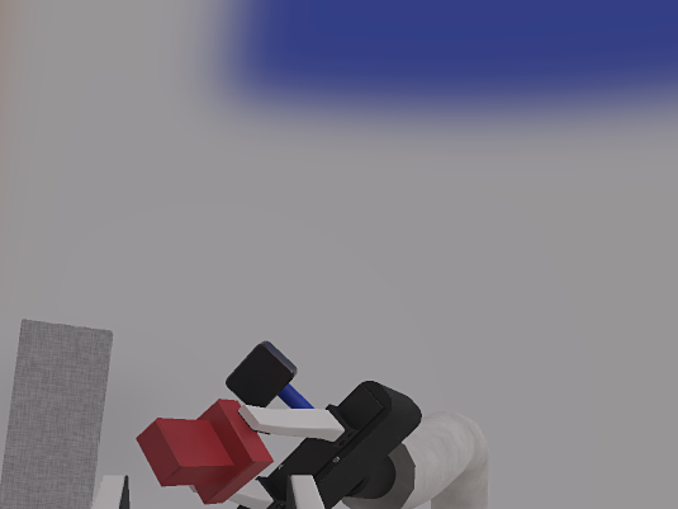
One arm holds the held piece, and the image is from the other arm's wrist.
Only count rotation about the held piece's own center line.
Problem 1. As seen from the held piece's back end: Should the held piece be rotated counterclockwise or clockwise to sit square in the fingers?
clockwise

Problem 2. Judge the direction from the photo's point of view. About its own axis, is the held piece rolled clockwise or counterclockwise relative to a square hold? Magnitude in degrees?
clockwise, 8 deg

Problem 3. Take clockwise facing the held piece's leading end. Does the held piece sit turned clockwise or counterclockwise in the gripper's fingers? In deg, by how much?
clockwise, 8 deg
